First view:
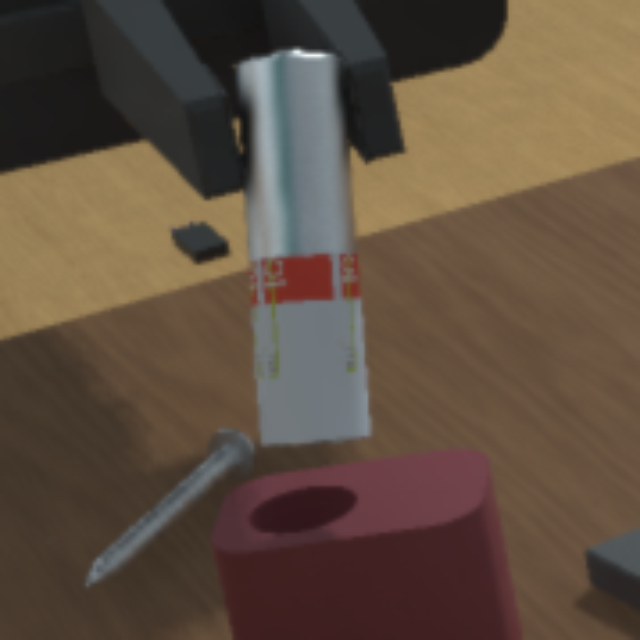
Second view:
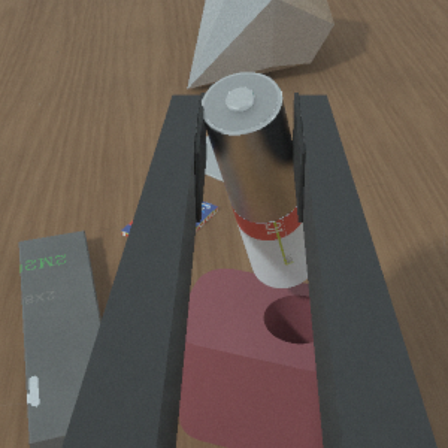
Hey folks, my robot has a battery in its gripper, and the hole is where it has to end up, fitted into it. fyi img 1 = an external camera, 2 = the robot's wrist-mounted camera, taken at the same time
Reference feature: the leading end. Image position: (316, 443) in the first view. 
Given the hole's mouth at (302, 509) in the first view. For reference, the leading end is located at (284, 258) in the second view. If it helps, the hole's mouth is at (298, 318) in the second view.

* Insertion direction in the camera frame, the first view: [0.14, 0.93, 0.33]
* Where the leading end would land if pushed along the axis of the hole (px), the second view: (283, 300)

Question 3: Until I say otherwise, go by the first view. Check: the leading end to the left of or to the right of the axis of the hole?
Right

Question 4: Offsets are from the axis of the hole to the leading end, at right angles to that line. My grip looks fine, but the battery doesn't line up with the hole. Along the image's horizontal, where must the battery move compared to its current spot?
To the left of it.

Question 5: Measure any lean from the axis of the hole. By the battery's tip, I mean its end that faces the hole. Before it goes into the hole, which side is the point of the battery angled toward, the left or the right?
It's angled toward the left.
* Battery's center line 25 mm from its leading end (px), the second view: (269, 205)

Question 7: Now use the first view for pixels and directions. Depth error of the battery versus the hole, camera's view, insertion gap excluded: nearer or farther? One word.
nearer
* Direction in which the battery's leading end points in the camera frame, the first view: [0.08, 0.99, -0.06]
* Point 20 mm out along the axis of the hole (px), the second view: (300, 257)
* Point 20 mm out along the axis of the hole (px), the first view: (280, 403)

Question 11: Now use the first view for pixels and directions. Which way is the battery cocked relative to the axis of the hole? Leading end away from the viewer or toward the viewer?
Toward

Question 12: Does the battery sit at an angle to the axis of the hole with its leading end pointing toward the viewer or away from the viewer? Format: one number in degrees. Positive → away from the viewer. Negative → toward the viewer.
-22
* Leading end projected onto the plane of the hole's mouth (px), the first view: (332, 519)
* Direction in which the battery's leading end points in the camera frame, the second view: [0.18, 0.72, 0.67]
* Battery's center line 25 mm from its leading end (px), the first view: (305, 295)

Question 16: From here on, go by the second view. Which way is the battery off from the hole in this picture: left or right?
left

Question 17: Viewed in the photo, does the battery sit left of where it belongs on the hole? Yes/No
Yes

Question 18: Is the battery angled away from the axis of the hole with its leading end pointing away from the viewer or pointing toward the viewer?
Away

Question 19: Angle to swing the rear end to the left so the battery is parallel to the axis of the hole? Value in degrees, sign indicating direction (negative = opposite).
-9

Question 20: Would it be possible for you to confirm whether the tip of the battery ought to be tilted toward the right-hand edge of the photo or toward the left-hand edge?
It ought to be tilted toward the left-hand edge.
